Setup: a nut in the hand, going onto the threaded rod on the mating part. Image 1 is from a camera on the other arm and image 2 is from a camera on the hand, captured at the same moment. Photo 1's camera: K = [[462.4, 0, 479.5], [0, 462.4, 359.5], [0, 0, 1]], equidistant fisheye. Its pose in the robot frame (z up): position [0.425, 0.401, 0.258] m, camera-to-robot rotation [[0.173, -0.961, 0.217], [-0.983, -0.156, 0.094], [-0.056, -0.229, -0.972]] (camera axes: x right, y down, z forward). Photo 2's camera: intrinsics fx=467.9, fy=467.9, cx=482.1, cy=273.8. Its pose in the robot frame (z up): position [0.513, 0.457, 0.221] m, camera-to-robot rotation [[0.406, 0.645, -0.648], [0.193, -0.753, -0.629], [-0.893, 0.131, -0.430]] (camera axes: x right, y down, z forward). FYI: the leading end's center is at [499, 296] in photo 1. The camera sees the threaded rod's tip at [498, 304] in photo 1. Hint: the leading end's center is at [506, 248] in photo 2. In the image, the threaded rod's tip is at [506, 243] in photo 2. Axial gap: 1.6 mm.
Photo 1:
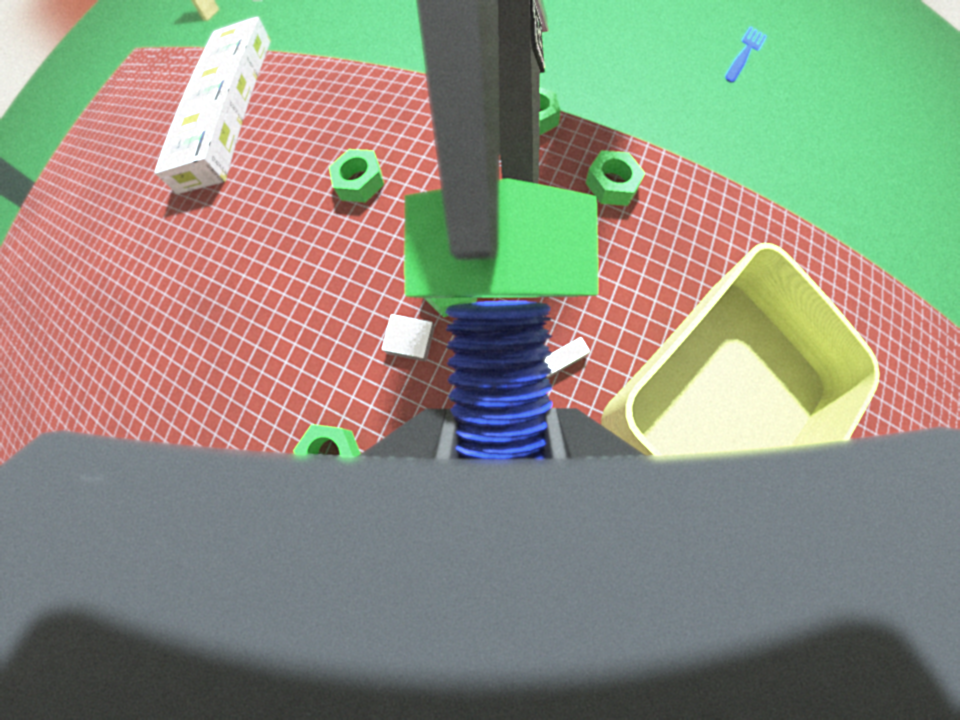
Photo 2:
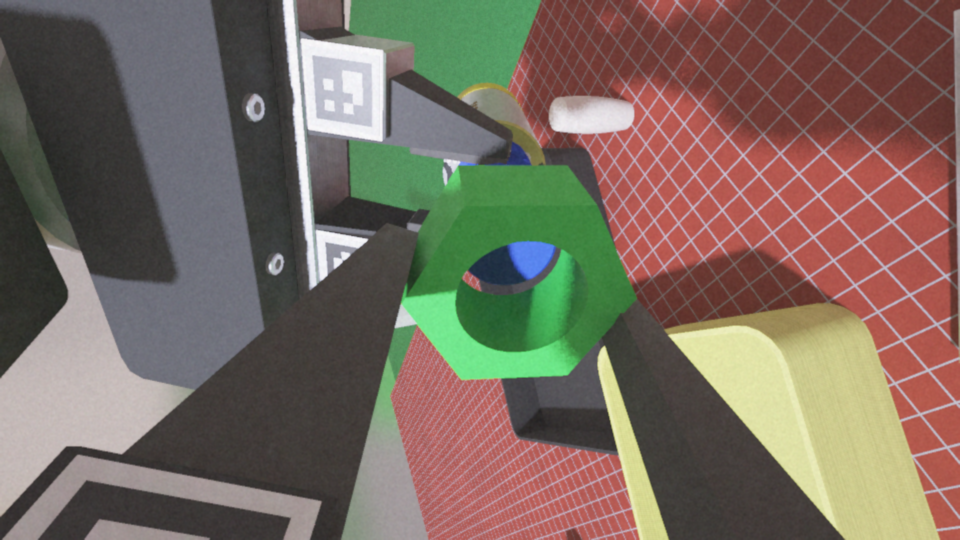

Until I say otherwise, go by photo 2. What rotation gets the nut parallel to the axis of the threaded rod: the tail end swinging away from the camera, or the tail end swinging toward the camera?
Toward
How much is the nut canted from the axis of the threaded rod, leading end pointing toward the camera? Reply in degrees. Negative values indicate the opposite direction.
2.0
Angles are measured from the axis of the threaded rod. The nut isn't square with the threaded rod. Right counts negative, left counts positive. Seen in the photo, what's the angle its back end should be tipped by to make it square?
3.3°
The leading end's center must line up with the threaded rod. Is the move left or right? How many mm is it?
Right, 0.1 mm
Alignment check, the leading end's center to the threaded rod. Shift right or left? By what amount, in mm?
Right, 0.1 mm
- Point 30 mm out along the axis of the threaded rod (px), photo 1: [493, 144]
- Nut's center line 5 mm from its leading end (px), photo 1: [498, 269]
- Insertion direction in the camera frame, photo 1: [0.03, 0.98, 0.19]
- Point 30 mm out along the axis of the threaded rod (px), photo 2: [523, 345]
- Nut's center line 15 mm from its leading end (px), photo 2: [520, 294]
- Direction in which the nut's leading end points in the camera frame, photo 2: [-0.10, -0.53, 0.84]
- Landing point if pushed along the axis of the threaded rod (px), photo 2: [506, 244]
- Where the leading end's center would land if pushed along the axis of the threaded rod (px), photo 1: [499, 304]
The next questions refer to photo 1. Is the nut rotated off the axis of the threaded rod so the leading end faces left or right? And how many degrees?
Left, 1.0°
